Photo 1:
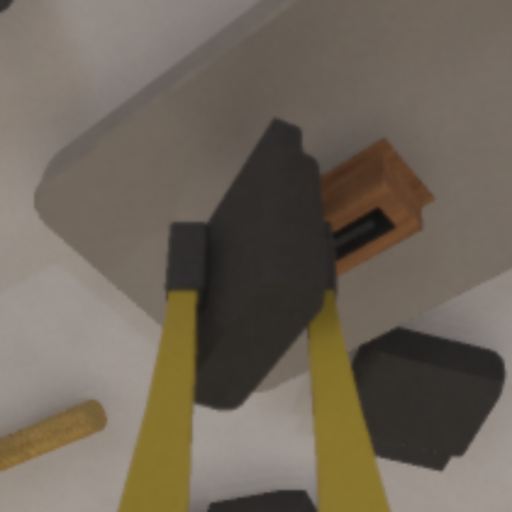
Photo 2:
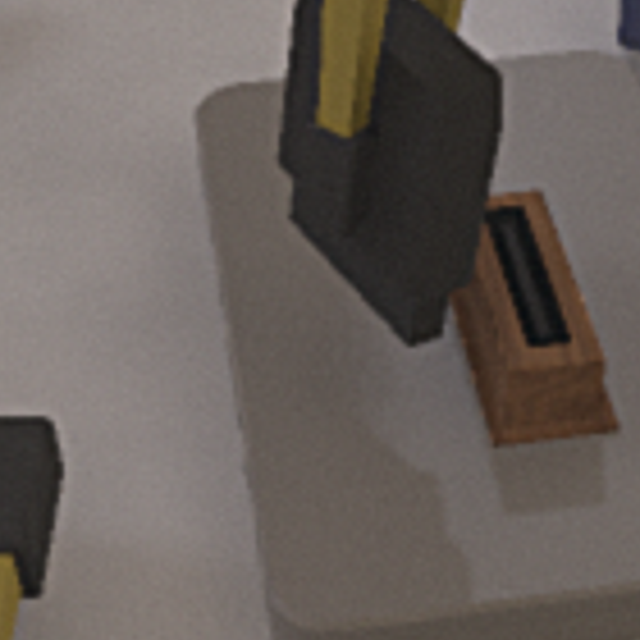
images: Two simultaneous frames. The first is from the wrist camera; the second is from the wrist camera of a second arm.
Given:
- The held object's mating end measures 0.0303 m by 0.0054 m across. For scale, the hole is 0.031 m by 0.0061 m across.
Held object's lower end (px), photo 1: [248, 182]
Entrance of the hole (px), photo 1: [320, 255]
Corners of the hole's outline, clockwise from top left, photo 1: [248, 281], [378, 205], [397, 227], [267, 300]
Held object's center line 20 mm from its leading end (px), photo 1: [249, 264]
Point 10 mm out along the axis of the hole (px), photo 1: [319, 289]
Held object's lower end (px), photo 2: [362, 277]
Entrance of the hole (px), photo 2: [525, 273]
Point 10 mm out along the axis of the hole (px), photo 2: [527, 212]
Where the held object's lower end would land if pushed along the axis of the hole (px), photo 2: [363, 288]
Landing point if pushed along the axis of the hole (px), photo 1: [249, 176]

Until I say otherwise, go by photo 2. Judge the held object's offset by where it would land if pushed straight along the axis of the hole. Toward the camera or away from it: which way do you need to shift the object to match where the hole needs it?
Away

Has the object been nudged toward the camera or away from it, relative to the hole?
Toward it

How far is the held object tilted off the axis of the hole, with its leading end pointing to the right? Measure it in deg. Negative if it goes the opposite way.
-9

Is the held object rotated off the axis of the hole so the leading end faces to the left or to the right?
Left

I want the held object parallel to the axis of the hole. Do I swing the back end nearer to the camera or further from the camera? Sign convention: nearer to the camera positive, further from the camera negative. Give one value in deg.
1

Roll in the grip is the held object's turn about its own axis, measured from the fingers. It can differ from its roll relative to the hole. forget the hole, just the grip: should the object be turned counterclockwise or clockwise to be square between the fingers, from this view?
counterclockwise

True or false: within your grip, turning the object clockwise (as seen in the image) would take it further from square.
True

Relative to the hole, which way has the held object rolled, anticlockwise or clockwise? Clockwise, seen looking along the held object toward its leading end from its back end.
Anticlockwise

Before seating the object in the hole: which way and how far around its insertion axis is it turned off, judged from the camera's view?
counterclockwise 24°

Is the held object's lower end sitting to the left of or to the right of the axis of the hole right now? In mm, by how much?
22 mm left

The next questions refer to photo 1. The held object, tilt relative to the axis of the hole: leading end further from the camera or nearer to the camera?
Nearer

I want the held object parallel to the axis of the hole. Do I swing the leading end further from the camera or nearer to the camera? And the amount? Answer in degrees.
7° further

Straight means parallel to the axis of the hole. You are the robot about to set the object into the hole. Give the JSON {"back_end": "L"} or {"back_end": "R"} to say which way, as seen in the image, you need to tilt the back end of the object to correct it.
{"back_end": "L"}

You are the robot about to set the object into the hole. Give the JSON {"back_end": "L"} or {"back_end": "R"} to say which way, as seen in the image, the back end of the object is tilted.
{"back_end": "R"}
